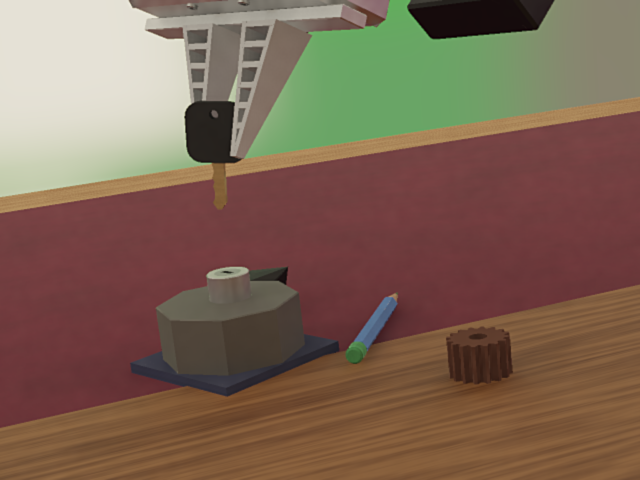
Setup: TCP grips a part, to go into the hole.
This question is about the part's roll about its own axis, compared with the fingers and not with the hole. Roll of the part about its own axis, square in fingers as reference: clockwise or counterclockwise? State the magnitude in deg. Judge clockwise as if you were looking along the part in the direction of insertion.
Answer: Can't tell exactly from this view: somewhere between 11 degrees counterclockwise and 46 degrees counterclockwise. I'd look again from closer, or from another side.

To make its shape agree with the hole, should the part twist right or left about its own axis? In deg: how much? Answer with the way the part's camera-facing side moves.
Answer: Unclear from this view: probably between 54 degrees left and 19 degrees left. I'd look again from closer, or from another side.

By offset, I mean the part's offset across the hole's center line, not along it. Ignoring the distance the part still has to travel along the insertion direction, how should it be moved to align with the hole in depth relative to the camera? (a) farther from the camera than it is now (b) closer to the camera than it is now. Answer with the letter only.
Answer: b

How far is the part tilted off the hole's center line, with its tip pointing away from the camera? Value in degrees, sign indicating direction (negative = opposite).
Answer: 5

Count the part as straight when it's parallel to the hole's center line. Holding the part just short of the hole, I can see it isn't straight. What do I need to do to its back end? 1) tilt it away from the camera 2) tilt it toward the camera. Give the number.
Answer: 1

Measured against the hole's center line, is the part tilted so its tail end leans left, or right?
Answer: Right

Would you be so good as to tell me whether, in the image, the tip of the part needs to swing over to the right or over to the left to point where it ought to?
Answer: It needs to swing 4° over to the right.
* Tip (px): (220, 208)
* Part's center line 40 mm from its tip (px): (215, 119)
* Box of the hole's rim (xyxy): [220, 270, 234, 273]
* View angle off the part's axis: 74 degrees
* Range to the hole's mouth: 54.3 cm
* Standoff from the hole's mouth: 2.8 cm
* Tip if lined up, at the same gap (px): (219, 210)
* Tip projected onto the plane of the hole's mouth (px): (228, 270)
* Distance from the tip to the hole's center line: 0.3 cm
